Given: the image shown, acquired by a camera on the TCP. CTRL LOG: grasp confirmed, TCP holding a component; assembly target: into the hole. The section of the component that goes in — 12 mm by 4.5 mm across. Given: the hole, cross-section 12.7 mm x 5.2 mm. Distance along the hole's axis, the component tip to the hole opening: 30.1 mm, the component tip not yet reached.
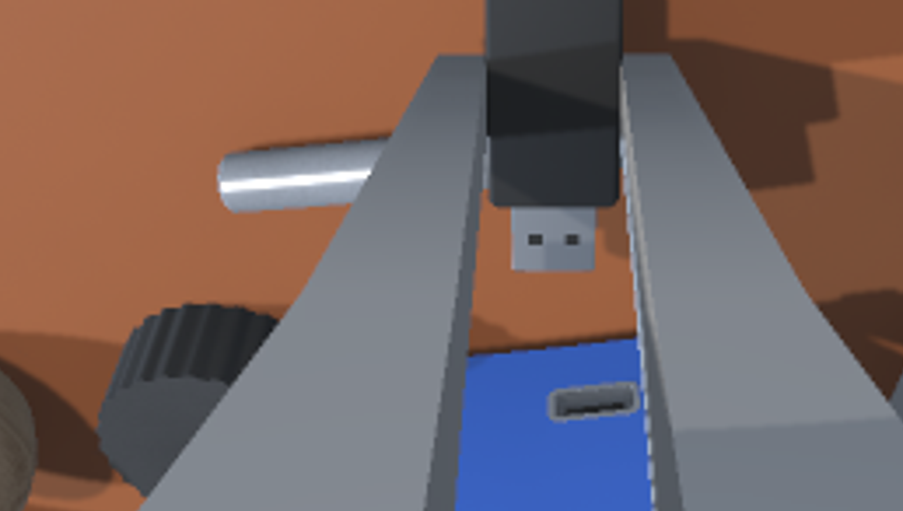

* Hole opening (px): (593, 401)
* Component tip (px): (553, 263)
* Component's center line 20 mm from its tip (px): (553, 147)
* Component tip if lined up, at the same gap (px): (563, 269)
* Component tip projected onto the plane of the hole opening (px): (584, 395)

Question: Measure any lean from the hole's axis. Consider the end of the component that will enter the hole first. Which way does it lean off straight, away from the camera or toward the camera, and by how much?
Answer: Toward the camera, 6°

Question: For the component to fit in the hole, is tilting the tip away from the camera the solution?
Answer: Yes

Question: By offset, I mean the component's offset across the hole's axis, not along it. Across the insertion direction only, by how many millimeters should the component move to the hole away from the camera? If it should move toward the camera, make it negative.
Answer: -1.8 mm

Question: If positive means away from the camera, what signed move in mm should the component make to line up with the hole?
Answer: -1.8 mm

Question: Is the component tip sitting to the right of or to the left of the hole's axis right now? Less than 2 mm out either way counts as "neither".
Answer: neither
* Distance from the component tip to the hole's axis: 2.2 mm
